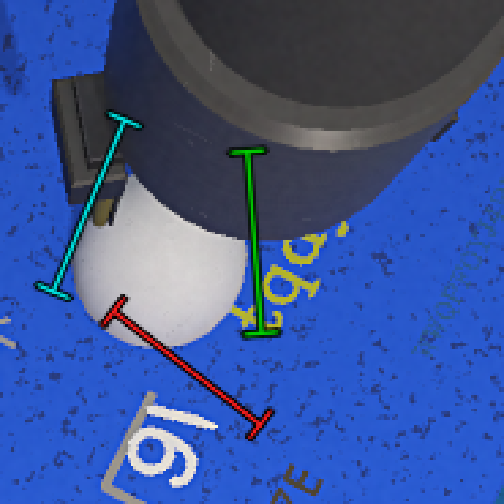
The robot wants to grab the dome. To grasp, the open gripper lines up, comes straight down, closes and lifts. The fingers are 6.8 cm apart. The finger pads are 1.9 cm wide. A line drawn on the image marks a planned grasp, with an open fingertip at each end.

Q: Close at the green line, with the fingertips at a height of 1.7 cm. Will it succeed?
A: No.
